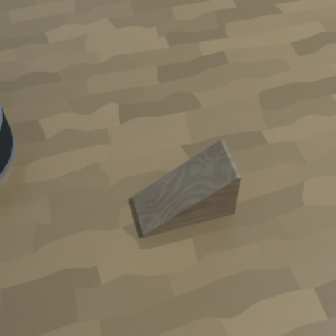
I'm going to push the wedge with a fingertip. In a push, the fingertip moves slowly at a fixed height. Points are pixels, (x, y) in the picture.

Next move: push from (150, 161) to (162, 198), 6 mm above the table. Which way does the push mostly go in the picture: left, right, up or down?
down

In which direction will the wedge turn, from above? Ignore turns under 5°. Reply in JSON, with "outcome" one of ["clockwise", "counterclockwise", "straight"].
{"outcome": "counterclockwise"}
